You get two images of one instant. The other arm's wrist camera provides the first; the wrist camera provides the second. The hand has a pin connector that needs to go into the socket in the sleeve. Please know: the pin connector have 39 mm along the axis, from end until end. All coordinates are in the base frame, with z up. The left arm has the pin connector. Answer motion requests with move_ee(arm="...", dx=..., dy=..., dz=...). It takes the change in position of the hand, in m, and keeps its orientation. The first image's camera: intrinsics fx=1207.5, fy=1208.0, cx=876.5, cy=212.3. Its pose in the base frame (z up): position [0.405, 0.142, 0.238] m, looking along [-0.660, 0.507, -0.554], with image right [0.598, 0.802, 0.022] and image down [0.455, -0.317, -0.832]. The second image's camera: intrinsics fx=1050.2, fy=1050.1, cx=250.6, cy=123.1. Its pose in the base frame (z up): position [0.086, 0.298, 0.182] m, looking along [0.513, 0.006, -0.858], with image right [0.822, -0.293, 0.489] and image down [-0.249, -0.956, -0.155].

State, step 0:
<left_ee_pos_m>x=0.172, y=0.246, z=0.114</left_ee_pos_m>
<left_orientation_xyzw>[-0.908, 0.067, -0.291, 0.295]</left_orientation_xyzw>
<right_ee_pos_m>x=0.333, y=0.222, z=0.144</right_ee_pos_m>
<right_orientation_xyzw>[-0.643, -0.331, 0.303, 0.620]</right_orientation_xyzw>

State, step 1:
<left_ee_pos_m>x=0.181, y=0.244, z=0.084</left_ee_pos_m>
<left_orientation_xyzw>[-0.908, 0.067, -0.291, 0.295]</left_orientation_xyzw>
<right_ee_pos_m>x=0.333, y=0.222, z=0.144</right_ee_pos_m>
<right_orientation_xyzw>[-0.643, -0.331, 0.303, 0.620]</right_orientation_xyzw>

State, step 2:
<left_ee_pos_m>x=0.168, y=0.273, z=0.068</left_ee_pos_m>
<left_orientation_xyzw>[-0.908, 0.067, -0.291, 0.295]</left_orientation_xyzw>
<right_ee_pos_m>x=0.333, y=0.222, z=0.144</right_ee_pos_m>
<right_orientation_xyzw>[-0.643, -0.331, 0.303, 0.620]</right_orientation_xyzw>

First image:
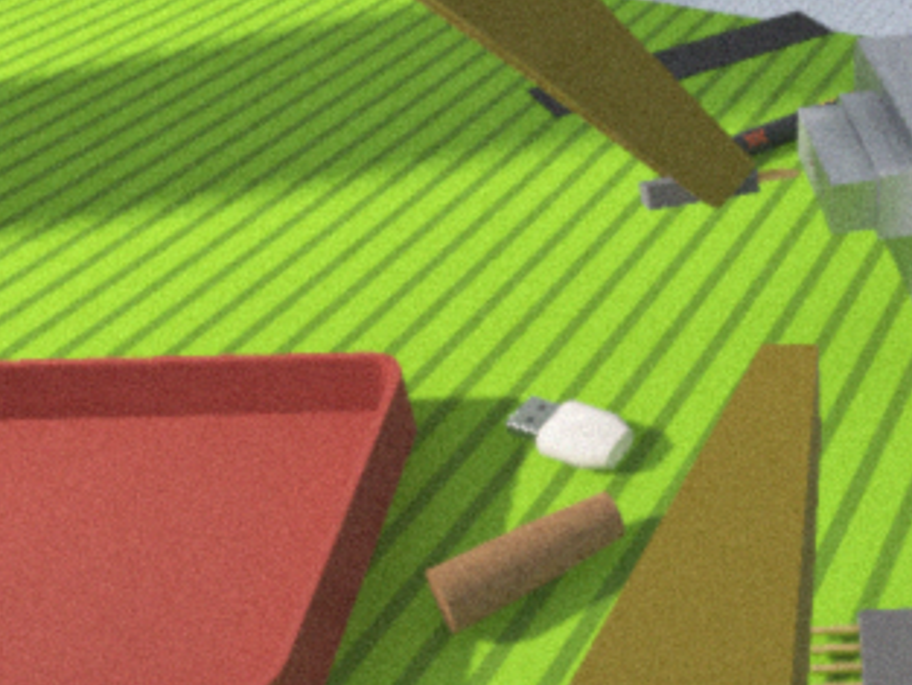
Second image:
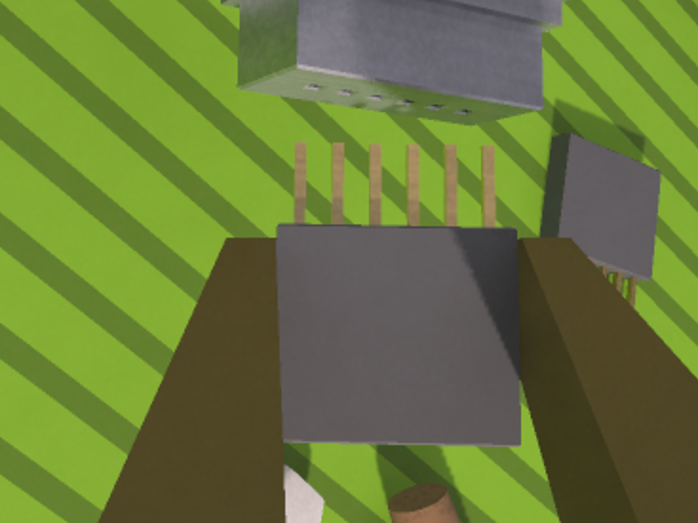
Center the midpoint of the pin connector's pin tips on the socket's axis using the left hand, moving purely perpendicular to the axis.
move_ee(arm="left", dx=0.000, dy=0.000, dz=0.000)
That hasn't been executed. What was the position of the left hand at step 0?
x=0.172, y=0.246, z=0.114
